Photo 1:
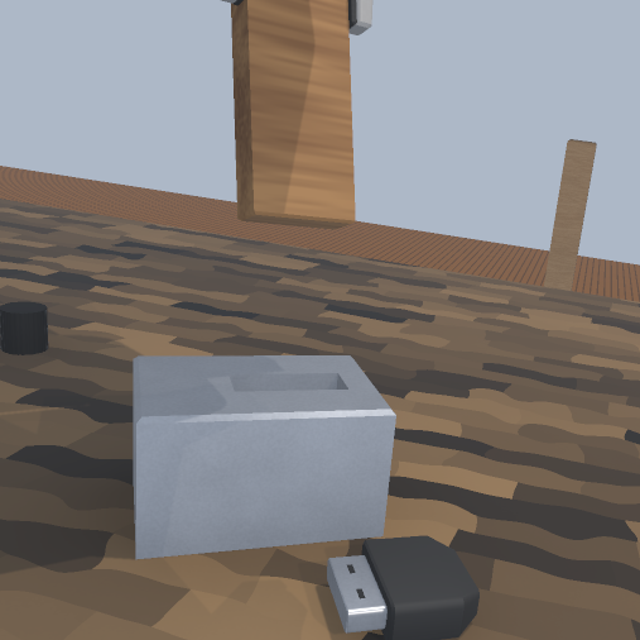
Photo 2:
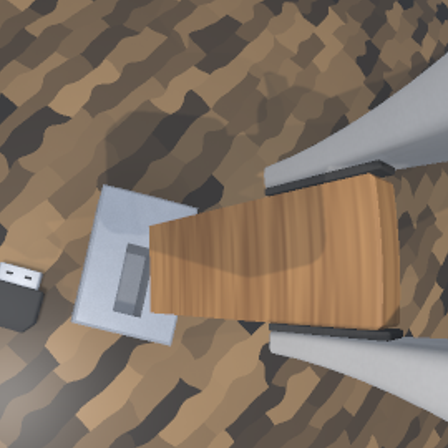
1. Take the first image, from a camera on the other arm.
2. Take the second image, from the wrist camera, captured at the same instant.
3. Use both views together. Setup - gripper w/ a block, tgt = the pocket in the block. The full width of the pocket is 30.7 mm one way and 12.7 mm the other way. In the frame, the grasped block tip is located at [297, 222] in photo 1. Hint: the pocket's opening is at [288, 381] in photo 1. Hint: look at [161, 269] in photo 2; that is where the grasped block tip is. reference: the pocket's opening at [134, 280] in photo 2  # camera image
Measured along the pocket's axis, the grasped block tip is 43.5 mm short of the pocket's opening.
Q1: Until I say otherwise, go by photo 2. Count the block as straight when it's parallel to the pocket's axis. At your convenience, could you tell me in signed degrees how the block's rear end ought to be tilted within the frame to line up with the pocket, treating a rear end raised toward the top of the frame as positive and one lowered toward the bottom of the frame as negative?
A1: +4°
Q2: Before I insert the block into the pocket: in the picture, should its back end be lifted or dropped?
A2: Lifted
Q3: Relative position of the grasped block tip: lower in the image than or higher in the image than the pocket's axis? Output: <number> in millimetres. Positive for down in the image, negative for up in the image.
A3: 0.6
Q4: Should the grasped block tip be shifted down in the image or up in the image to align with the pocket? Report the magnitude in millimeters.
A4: Up, 0.6 mm
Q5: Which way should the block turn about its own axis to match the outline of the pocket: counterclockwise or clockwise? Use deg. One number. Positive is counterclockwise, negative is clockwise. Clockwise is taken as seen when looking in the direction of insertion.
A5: -15
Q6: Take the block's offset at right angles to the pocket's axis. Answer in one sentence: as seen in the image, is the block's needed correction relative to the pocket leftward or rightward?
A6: Its needed correction is leftward.
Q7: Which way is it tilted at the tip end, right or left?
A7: left
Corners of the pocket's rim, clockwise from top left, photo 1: [228, 374], [337, 373], [348, 389], [234, 391]
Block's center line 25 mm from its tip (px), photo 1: [294, 127]
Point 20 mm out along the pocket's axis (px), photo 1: [293, 311]
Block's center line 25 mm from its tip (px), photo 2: [210, 265]
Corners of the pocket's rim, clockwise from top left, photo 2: [127, 242], [155, 249], [140, 317], [112, 311]
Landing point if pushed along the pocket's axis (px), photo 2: [138, 281]
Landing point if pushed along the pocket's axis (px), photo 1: [287, 379]
